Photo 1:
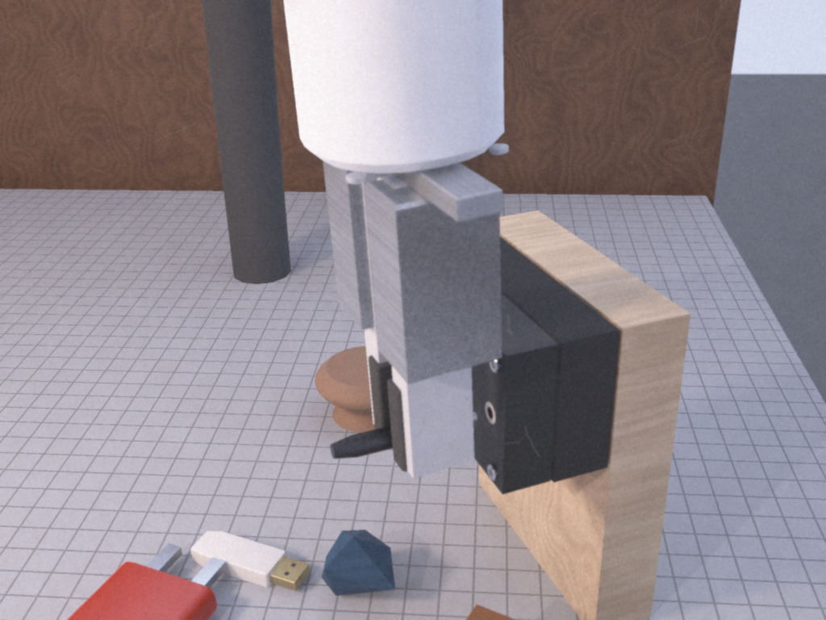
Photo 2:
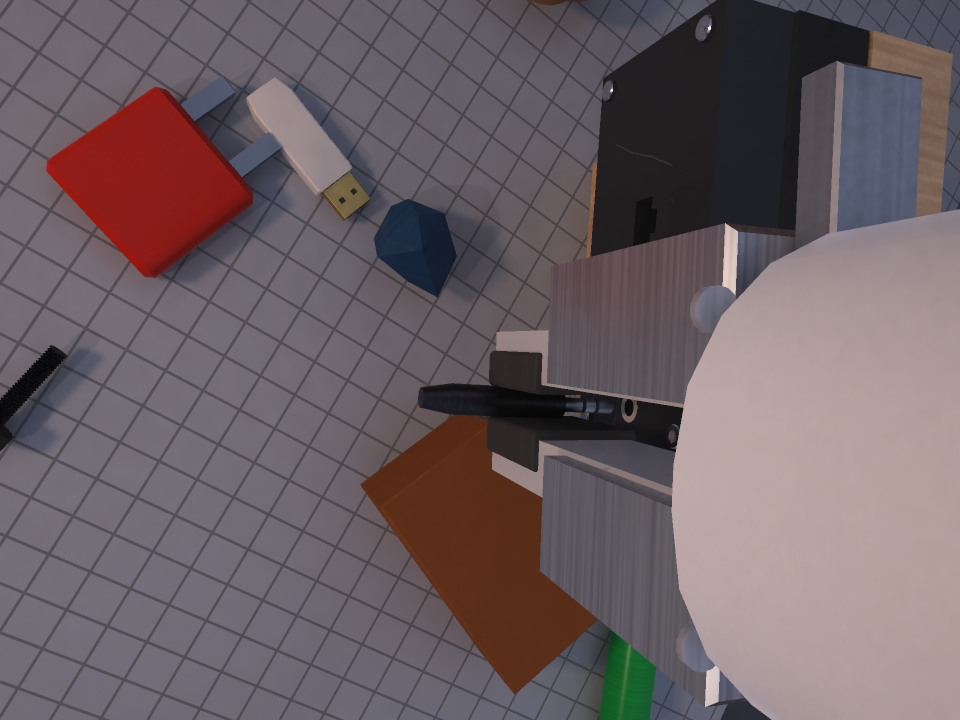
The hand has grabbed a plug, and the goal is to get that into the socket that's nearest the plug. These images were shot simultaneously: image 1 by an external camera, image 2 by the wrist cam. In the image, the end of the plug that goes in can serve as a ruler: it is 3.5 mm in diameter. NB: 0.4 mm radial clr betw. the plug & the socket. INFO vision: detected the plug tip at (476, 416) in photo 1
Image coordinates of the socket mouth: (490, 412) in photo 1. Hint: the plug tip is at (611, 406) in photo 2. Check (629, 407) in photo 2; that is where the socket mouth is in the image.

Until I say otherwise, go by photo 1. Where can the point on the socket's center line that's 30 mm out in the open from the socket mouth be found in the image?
(402, 434)
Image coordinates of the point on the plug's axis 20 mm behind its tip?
(417, 430)
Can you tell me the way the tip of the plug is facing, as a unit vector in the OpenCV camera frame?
[0.93, -0.19, 0.32]
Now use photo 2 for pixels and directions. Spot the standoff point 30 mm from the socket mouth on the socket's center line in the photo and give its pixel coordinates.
(516, 402)
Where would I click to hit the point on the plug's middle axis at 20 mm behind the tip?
(536, 403)
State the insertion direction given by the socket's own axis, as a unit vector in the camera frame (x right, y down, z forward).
[0.94, 0.07, 0.34]
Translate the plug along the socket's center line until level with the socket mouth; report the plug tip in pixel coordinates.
(629, 407)
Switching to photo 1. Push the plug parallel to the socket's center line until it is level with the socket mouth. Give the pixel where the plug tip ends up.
(490, 412)
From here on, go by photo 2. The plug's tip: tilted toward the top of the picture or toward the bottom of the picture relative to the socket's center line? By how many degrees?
0°
